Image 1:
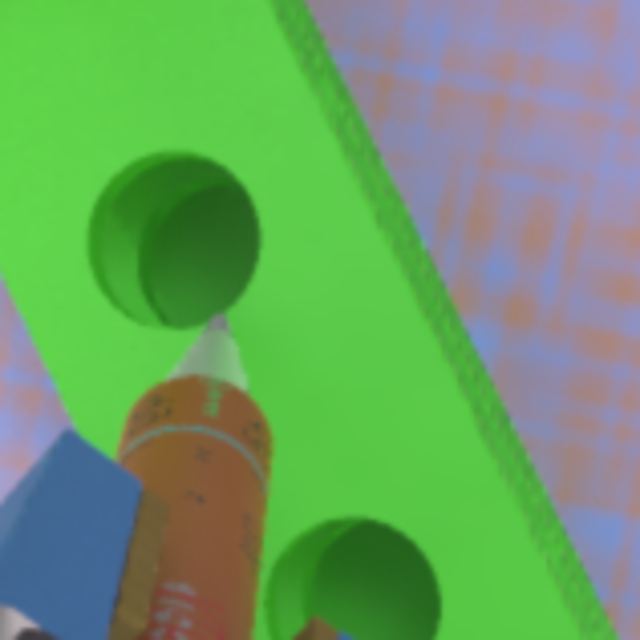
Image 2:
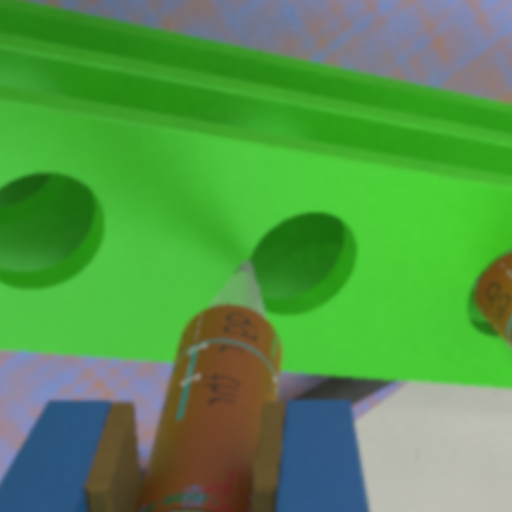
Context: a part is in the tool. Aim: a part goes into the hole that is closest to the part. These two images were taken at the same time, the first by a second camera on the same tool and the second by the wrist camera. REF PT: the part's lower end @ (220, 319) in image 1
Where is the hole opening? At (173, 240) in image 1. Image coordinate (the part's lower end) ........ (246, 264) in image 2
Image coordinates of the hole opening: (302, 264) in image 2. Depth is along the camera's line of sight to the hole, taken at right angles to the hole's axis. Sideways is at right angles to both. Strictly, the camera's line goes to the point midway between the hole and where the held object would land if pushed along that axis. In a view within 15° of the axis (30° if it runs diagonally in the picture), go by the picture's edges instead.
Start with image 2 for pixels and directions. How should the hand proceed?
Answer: Tilt the part's back end 15° to the right and 24° away from the viewer, pivoting on its leading end. Shift the part 7 mm to the right and 7 mm away from the viewer. Then slide it straight in.
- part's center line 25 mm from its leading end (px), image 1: (202, 420)
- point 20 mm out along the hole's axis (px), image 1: (114, 213)
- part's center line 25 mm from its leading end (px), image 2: (233, 334)
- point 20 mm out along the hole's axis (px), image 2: (357, 339)
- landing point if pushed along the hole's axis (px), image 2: (245, 263)
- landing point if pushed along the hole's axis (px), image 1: (221, 320)
